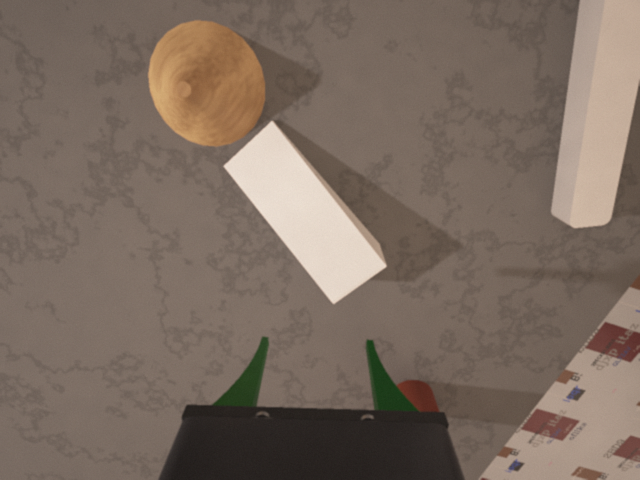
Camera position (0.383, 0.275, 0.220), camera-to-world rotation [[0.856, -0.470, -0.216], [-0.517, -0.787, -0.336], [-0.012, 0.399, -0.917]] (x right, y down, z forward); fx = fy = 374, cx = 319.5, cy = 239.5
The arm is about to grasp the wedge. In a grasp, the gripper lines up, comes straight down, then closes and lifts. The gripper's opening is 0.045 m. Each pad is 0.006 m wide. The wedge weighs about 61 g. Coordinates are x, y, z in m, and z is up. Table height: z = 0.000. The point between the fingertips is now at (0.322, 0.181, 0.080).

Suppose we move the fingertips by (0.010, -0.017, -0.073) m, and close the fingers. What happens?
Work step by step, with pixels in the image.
Open fingertips: (311, 279) and (380, 281)
Their height above the table: 0.007 m
Way in: clear.
The fingers overlap it by 0.024 m from their tips.
They only catch its edge, so the first finger pushes it aside.
Answer: A finger catches its edge, and pushes it aside.

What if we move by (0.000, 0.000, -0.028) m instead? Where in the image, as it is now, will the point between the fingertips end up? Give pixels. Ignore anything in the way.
(318, 307)

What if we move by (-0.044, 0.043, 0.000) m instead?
(183, 315)
